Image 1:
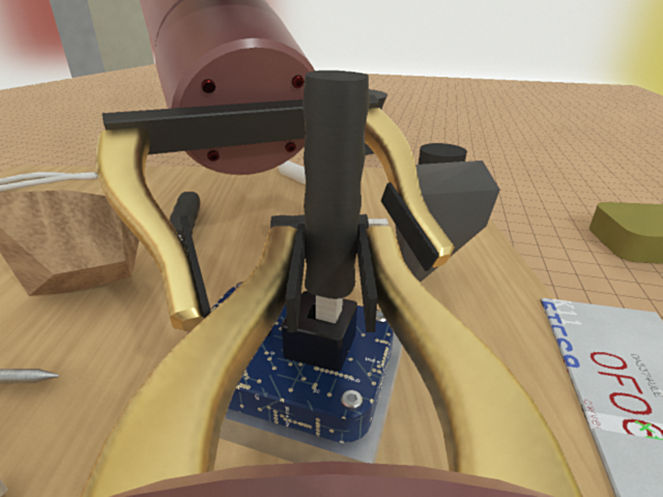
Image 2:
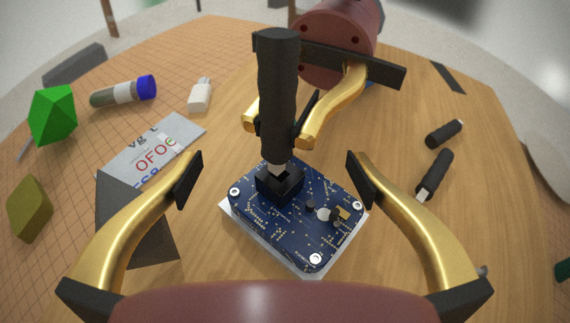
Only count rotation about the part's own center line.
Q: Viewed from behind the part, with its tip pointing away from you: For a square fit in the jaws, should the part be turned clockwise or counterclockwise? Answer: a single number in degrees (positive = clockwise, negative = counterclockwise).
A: -18

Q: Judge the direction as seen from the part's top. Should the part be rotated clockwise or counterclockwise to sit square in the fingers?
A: Counterclockwise

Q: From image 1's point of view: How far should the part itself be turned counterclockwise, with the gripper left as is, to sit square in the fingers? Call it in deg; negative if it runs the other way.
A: 18
